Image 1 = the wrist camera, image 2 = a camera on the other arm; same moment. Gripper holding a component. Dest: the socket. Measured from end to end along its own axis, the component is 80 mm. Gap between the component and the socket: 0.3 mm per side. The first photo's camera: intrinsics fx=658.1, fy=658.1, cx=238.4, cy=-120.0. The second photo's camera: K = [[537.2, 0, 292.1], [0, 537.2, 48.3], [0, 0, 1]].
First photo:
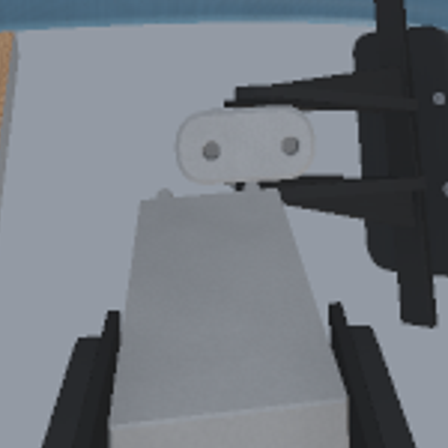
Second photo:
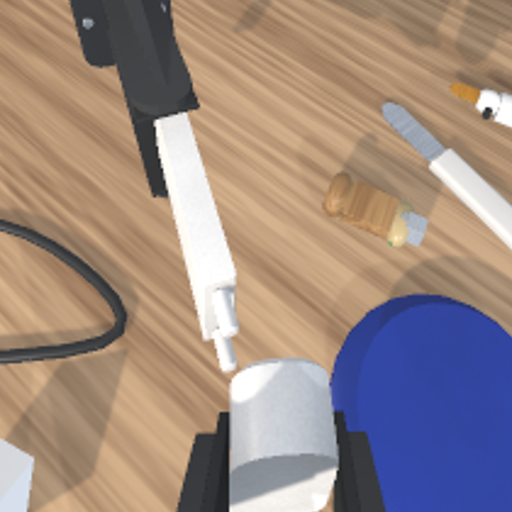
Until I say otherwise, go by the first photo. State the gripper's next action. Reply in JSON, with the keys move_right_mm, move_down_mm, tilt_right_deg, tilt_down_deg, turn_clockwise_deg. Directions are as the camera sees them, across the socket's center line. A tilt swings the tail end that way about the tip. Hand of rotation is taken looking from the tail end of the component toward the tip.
{"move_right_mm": 11.1, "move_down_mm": -9.5, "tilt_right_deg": -5, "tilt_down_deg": -16, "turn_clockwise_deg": 0}
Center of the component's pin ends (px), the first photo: (208, 192)
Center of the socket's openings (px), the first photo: (250, 148)
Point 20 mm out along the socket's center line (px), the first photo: (251, 154)
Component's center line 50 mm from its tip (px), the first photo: (219, 311)
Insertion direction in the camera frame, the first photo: [0.01, 0.31, 0.95]
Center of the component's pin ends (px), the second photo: (230, 352)
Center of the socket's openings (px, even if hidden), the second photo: (271, 394)
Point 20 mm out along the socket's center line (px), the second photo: (267, 302)
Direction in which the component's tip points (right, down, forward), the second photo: [0.36, 0.64, -0.68]
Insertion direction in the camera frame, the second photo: [0.08, 0.60, -0.79]
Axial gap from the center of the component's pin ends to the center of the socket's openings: 14.1 mm
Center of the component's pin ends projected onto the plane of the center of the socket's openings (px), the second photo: (230, 418)
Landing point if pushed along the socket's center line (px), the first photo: (211, 185)
